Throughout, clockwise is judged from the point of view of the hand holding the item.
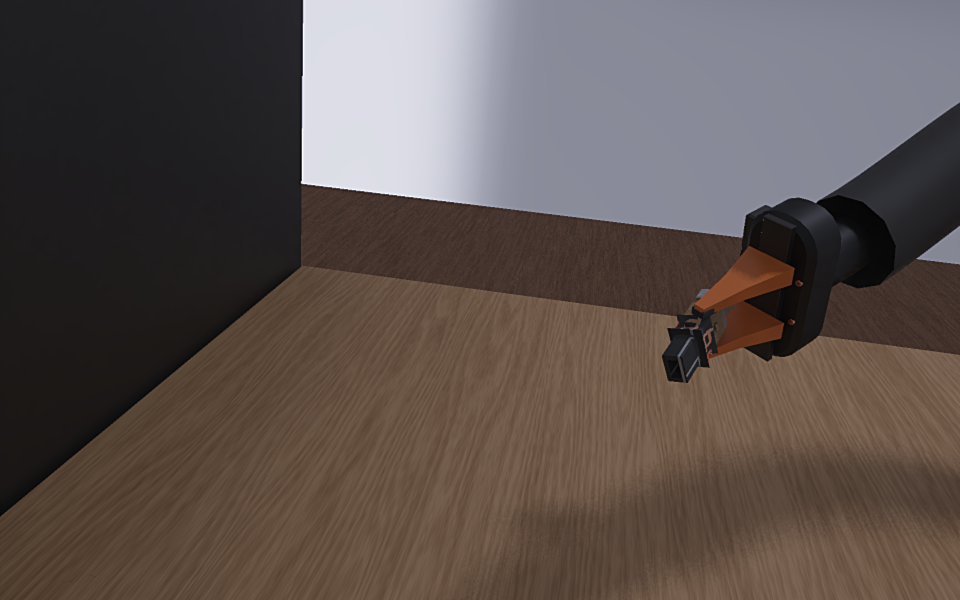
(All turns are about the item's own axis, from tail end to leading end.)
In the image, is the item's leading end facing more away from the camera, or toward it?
toward

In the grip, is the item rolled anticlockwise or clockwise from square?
clockwise

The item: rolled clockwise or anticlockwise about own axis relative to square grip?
clockwise
